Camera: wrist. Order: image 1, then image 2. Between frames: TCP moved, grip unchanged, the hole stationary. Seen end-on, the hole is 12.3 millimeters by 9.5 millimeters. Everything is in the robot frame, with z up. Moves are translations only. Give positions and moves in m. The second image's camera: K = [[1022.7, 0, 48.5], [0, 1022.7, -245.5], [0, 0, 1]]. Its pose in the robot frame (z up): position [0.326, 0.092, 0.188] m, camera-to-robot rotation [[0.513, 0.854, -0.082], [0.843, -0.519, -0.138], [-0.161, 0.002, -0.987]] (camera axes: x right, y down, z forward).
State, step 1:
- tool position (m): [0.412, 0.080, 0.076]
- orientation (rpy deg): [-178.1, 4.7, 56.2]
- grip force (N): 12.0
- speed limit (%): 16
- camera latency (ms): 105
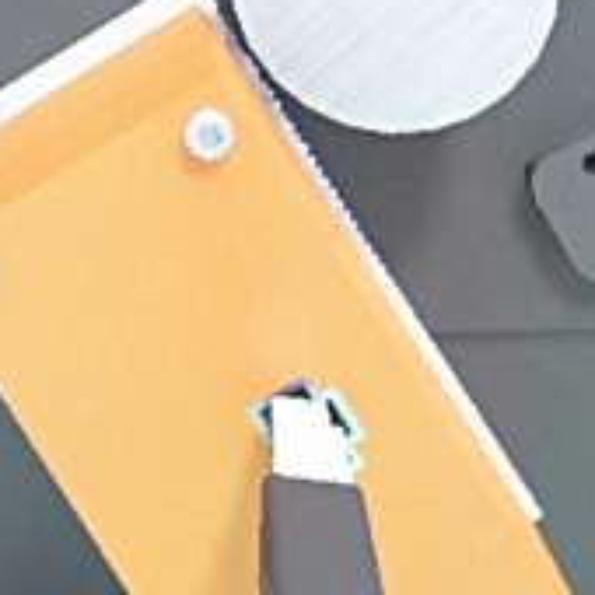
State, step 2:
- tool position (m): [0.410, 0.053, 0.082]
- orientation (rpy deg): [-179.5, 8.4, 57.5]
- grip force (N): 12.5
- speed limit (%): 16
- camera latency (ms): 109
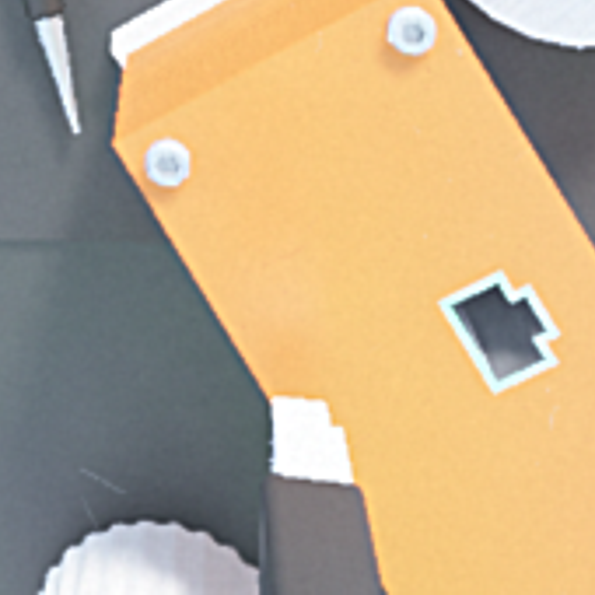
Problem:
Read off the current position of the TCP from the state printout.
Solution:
[0.410, 0.053, 0.082]
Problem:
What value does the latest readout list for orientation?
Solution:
[-179.5, 8.4, 57.5]
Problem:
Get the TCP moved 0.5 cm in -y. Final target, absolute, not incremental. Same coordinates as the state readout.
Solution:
[0.410, 0.048, 0.082]
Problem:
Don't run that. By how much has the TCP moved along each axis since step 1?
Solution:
[-0.002, -0.027, 0.006]
